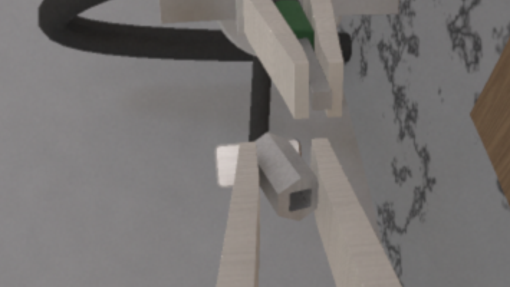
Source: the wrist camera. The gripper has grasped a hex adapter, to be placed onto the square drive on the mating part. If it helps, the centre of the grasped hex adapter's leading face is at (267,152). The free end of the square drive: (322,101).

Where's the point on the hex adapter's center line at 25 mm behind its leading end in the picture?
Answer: (298,196)
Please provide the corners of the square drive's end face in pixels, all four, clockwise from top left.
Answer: (312,92), (332,91), (332,109), (312,110)
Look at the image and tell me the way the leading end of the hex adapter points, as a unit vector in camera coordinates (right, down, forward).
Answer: [-0.31, -0.47, 0.83]
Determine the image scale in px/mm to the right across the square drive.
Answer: 3.2
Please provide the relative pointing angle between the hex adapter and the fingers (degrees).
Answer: 17 deg
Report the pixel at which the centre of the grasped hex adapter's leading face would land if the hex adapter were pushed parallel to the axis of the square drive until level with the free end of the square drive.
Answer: (266,148)
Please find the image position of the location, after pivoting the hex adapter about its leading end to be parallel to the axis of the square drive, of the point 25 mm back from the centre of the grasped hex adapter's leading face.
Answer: (273,197)
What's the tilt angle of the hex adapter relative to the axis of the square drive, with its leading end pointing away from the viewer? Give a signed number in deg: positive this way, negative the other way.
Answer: -6
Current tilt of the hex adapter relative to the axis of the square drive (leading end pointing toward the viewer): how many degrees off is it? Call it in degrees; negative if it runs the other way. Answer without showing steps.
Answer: +6
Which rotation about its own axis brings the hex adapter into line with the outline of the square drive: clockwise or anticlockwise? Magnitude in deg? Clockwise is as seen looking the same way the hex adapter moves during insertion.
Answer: 0 deg
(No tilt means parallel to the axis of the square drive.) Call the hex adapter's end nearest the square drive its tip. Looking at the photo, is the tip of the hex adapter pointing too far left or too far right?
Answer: It's pointing too far left.
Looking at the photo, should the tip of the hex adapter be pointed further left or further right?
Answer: It should be pointed further right.
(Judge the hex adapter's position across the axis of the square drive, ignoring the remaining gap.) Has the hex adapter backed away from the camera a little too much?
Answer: Yes
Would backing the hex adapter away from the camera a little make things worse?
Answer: Yes
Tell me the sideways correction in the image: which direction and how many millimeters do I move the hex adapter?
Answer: Right, 20.9 mm
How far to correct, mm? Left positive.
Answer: -20.9 mm
